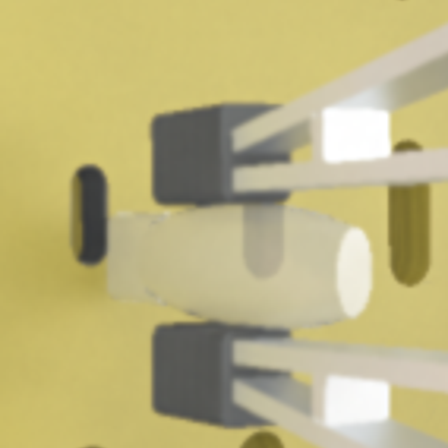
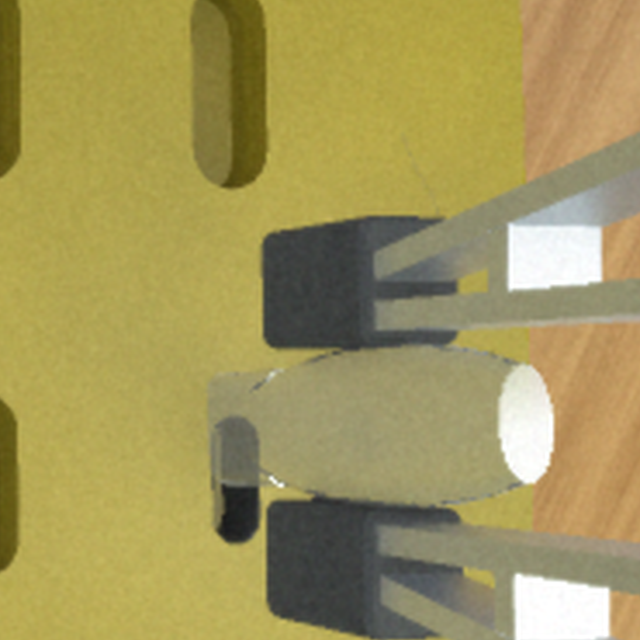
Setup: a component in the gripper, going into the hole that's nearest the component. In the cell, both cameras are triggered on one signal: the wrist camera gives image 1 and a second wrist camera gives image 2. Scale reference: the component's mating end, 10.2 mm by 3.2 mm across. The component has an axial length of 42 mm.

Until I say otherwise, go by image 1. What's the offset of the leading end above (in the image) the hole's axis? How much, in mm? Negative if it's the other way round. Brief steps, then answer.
Leading end at (117, 256), hole at (90, 215)
Gap along the axis ≈ 2.1 mm
Pushed straight in, it lands at (109, 256)
Its miss has a component of 41.3 px down in the image
Scale that way ≈ 8.5 px/mm
Offset = 41.3 / 8.5 = 4.9 mm
Final answer: -4.9
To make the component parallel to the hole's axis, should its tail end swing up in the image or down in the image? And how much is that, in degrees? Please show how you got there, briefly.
Leading end at (117, 256)
30 mm back along its center line: (275, 267)
If it were straight, that would be at (268, 258)
The difference has a component of 9.2 px down in the image
At about 10.24 px/mm, that's 9.2 / 10.24 = 0.9 mm
Its tail end leans asin(0.9 / 30) = 2° that way, so its leading end points up in the image
Final answer: up, 2 deg
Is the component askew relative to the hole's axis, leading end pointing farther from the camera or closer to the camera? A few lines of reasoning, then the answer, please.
If it were straight, the component would be seen about 30° from end-on
It's seen about 32° from end-on
Its tail end leans 32 - 30 = 2° farther from the camera, so its leading end points closer to the camera
Final answer: closer
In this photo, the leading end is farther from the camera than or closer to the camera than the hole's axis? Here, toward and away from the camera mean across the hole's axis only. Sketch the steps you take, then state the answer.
Image 1: leading end at (117, 256), hole at (90, 215)
Image 2: leading end at (222, 428), hole at (235, 479)
Let g be the gap along the axis, d the offset away from image 1's camera, and s the offset downward in image 1
s ≈ 4.9 mm
In image 1 it looks 3.1 mm out along the axis: 0.48 g + 0.87 d - 0.03 s = 3.1
In image 2 it looks -1.5 mm out along the axis: 0.51 g - 0.86 d - 0.09 s = -1.5
Solving: g = 2.2 mm, d = 2.5 mm
Final answer: farther
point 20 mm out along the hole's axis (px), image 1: (181, 211)
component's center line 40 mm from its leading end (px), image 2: (507, 423)
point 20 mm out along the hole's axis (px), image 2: (364, 492)
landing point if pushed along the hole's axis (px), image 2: (210, 428)
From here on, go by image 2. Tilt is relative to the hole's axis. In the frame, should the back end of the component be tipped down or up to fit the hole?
down
